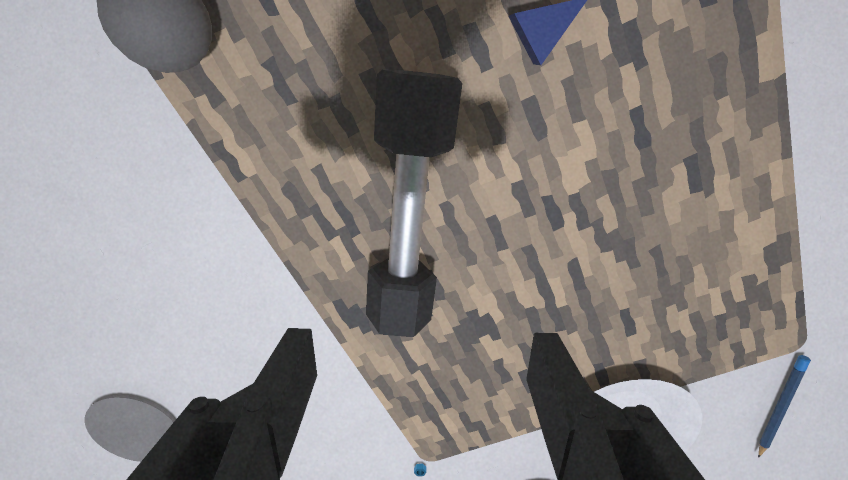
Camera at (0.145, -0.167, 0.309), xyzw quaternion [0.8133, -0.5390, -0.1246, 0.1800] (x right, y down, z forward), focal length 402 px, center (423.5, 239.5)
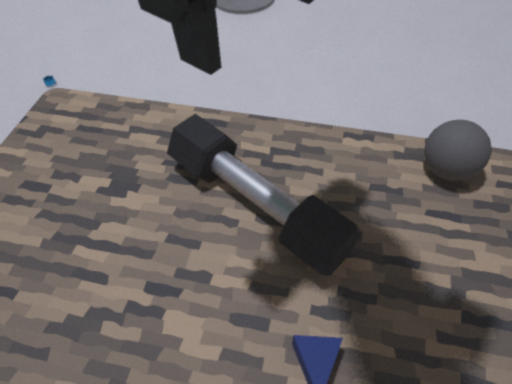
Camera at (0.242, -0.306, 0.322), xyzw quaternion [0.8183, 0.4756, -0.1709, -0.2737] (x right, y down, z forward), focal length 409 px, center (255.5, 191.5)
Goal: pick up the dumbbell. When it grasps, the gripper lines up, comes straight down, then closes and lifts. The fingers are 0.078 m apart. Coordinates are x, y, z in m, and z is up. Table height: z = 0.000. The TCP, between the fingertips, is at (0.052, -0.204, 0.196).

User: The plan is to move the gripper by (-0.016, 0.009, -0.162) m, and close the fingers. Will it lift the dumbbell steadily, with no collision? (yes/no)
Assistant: no
